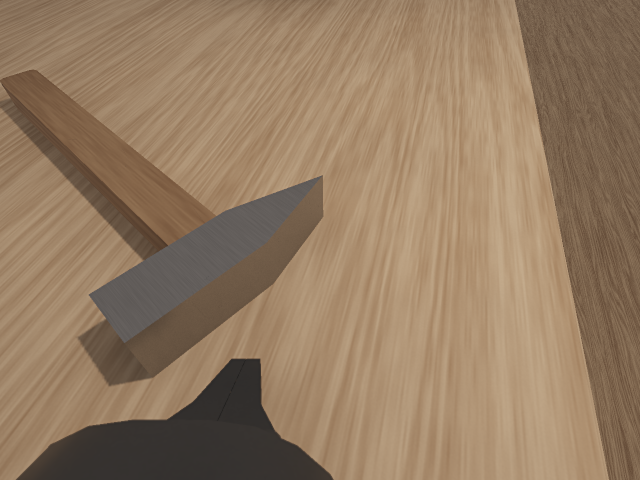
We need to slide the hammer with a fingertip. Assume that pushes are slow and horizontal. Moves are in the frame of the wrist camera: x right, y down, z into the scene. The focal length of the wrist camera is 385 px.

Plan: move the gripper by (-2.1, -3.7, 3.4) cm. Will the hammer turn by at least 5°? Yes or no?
No
